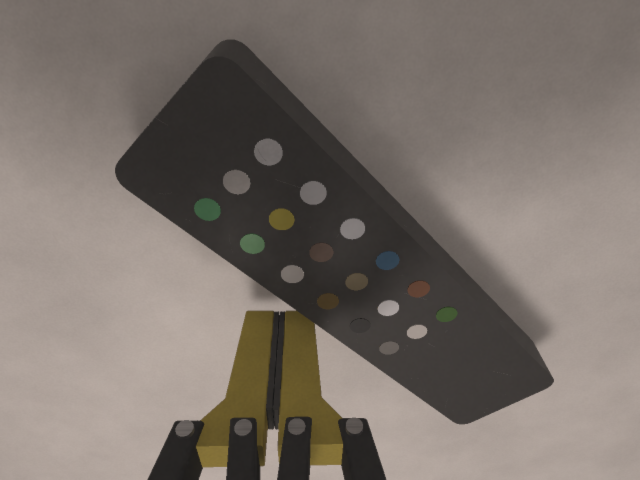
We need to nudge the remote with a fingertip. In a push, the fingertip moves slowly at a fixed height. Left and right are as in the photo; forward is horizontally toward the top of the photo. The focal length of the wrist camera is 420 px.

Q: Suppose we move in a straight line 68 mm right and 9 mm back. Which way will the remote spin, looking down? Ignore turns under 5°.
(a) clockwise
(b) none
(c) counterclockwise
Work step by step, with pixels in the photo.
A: The push goes from (280, 321) to (463, 334).
In the photo, it goes mostly right.
The center of mass is at (377, 282).
The push's line passes below the center of mass.
Pushing right, below the center of mass, turns it counterclockwise.
Answer: c
